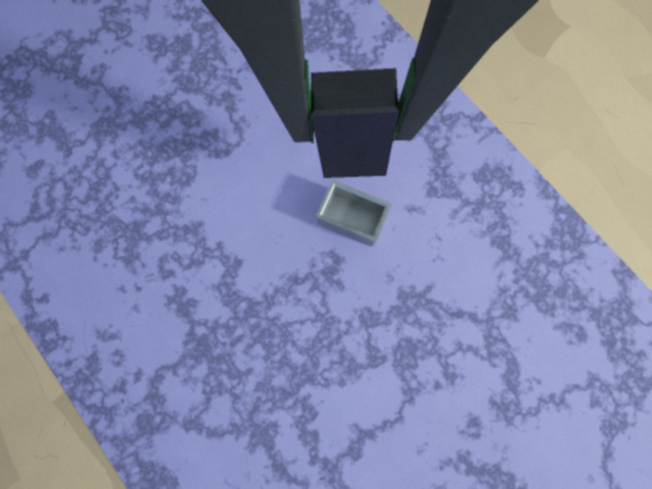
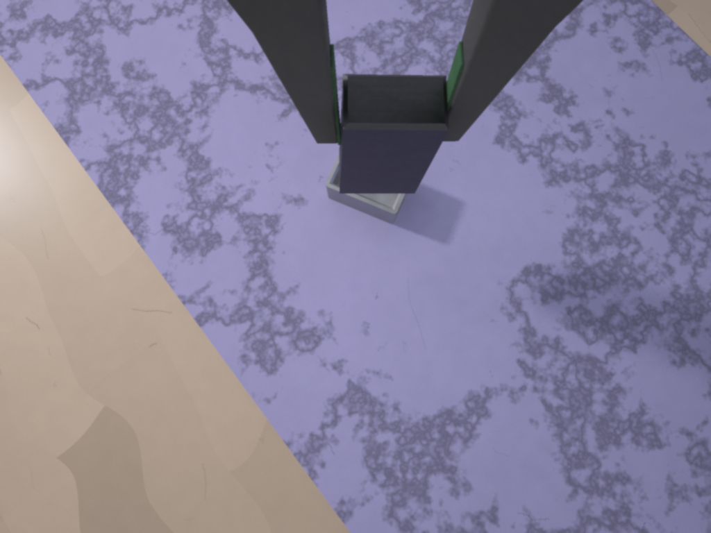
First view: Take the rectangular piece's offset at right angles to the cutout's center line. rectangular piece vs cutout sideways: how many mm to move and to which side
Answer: 3.7 mm, right

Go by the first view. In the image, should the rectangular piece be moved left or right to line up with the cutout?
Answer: Right

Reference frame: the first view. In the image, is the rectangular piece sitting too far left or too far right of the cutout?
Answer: Left

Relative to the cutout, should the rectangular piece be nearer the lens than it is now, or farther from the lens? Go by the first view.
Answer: Nearer

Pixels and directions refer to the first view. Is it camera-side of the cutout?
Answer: No.

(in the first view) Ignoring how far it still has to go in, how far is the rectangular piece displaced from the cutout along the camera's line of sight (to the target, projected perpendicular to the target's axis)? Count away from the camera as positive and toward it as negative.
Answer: +11.5 mm

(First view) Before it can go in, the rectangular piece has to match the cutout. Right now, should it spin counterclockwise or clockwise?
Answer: clockwise

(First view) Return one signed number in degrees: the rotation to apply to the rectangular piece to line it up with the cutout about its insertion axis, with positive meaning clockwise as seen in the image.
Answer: 24

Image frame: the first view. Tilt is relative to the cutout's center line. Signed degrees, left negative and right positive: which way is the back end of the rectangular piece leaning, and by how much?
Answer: -4°
